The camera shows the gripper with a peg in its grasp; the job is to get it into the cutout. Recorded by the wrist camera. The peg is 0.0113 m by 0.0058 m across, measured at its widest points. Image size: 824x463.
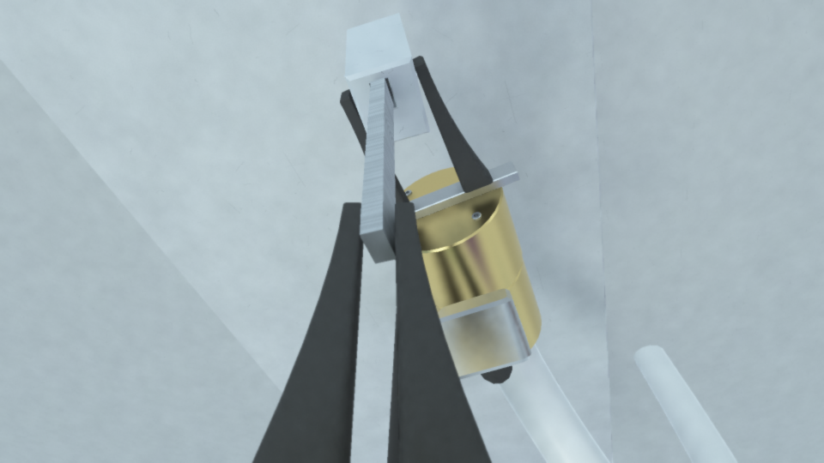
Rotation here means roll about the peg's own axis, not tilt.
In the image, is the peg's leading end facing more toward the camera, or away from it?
Away
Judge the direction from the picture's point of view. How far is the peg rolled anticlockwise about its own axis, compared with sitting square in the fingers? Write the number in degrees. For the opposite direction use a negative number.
17
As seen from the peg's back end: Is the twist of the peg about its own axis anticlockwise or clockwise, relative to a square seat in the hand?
Anticlockwise
